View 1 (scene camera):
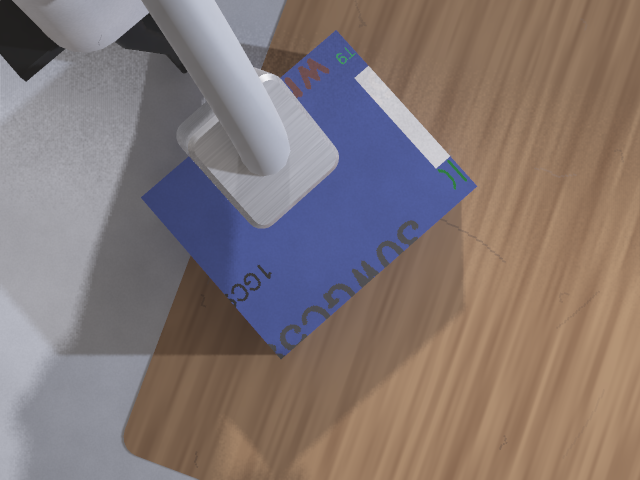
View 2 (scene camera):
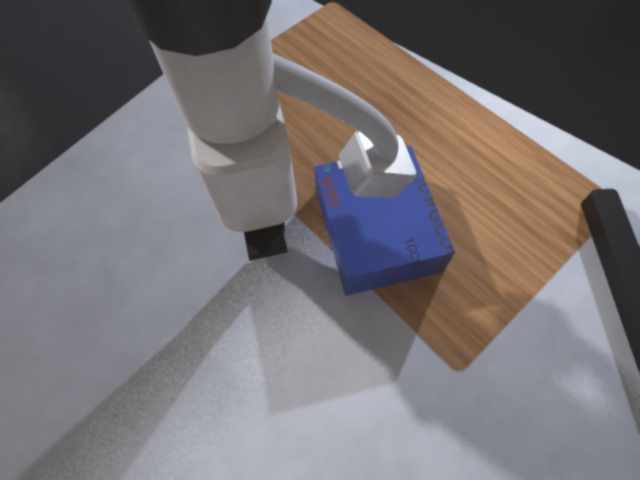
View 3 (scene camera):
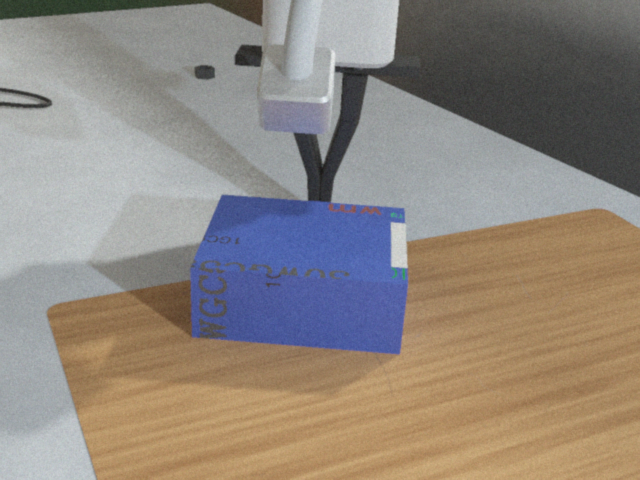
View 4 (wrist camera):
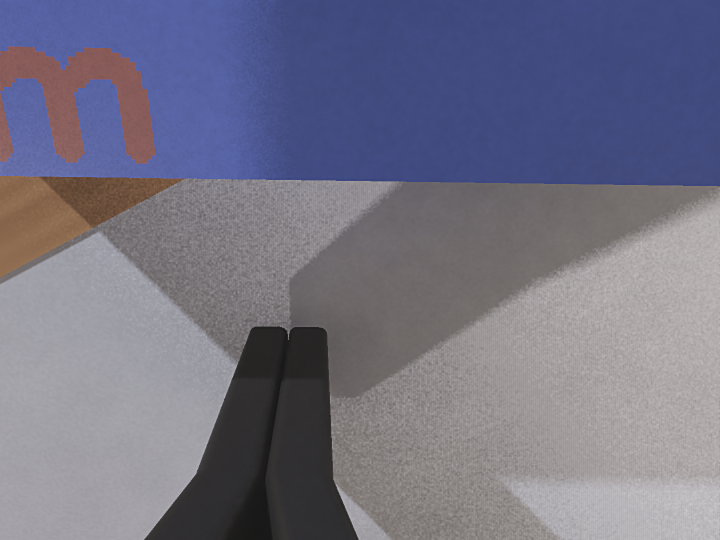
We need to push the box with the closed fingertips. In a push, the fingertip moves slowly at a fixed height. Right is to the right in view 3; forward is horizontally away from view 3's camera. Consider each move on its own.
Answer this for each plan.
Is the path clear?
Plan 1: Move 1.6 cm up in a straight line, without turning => Yes.
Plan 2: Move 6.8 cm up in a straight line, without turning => Yes.
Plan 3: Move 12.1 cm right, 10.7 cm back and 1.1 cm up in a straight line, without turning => No.
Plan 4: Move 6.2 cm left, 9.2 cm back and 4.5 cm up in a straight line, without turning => No.
